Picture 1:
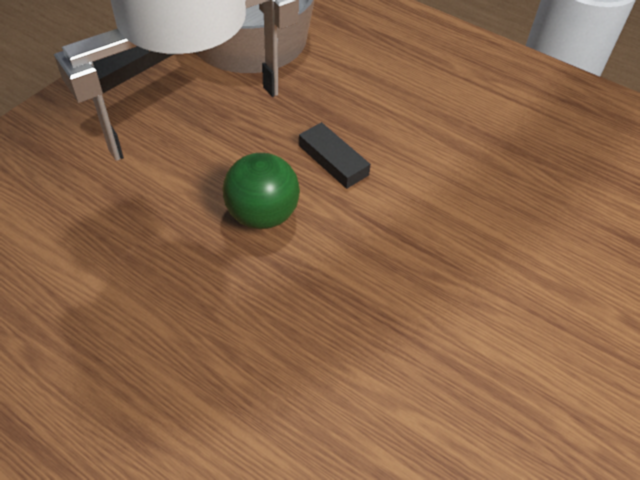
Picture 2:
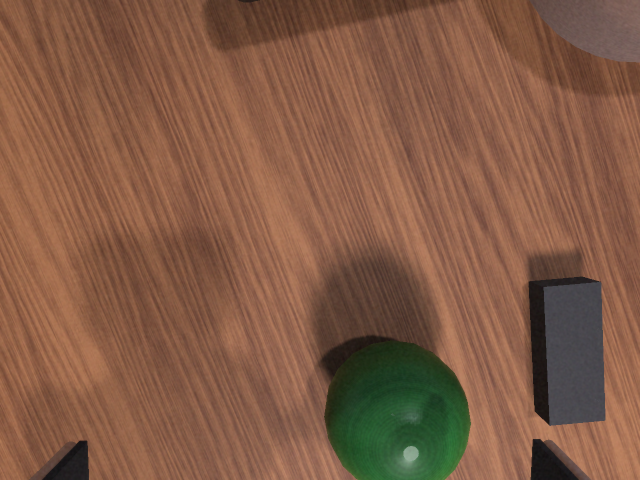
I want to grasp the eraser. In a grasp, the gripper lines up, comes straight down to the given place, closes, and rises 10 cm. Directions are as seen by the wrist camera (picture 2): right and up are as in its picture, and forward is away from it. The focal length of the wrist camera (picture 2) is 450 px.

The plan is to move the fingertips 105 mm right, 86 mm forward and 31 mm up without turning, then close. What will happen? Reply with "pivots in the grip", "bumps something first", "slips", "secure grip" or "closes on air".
secure grip
